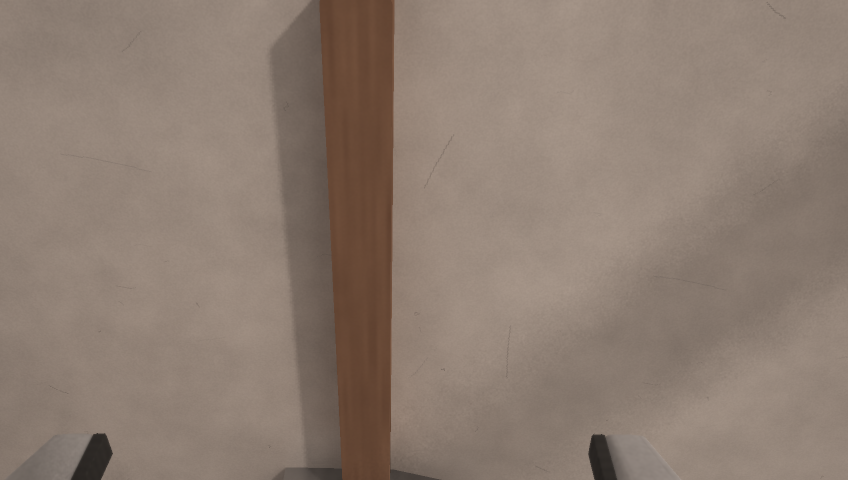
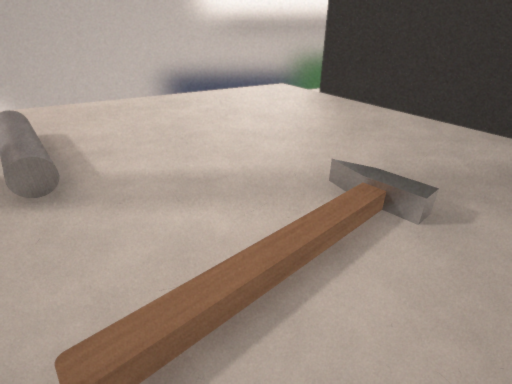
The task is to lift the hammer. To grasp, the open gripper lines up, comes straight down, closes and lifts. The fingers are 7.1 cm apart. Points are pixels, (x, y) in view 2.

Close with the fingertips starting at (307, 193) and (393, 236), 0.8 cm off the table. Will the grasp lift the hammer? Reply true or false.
true
